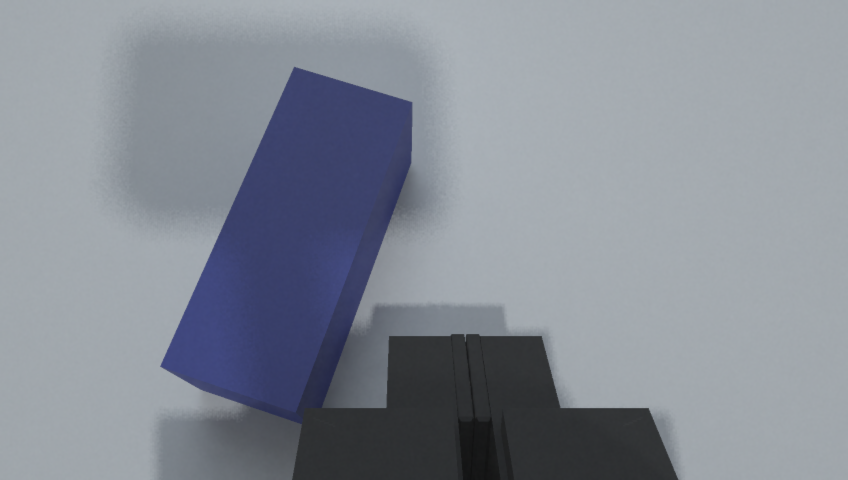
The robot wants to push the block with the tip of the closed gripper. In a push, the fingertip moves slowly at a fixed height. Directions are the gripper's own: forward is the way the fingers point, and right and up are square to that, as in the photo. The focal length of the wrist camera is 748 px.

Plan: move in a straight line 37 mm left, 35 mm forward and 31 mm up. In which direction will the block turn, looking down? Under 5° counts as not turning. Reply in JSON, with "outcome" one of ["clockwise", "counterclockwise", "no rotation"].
{"outcome": "counterclockwise"}

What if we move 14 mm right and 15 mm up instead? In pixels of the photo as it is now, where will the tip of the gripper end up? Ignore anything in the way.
(553, 303)
